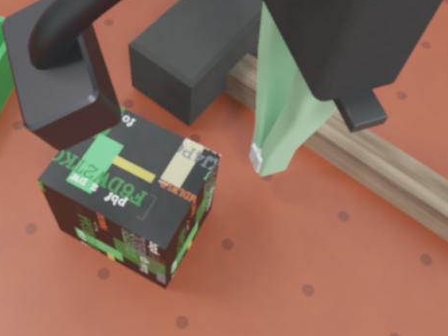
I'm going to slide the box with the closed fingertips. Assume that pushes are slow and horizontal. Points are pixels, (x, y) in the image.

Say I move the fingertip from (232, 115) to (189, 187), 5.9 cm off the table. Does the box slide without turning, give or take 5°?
No.
